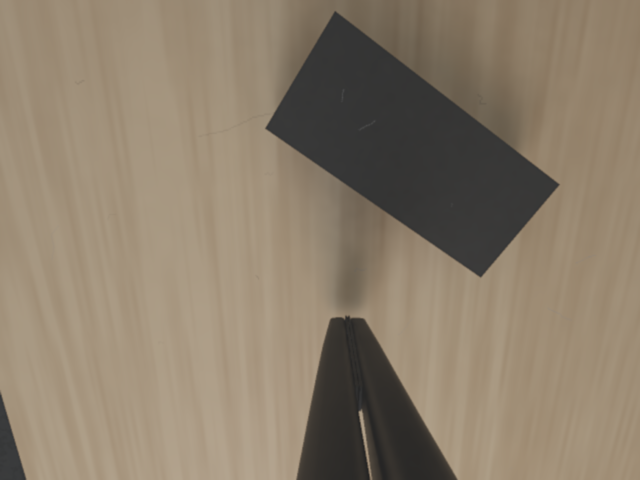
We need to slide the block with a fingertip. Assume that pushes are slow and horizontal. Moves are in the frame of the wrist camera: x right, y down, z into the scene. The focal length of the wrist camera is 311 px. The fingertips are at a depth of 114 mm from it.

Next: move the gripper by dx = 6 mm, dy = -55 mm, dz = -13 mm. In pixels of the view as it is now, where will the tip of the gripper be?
[368, 164]

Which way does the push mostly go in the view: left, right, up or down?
up

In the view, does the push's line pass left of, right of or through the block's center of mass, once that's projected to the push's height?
Left of it

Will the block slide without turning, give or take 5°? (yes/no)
no
